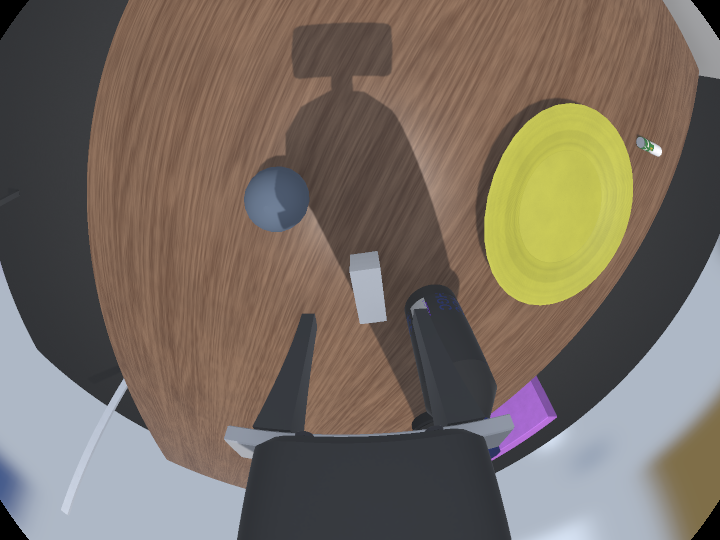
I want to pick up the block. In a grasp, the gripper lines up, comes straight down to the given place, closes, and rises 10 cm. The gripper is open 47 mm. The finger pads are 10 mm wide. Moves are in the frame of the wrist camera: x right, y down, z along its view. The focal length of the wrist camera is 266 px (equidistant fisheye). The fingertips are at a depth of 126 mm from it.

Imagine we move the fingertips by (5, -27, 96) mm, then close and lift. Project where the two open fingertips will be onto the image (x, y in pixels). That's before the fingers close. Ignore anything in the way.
(340, 266) and (396, 264)

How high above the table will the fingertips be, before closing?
9 mm

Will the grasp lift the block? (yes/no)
yes

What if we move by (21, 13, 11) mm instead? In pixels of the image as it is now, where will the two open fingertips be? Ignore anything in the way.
(358, 339) and (445, 333)

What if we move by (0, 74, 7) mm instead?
(323, 437) and (404, 435)

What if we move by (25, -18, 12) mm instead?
(366, 281) and (453, 277)

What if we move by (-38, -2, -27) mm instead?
(217, 323) and (326, 323)
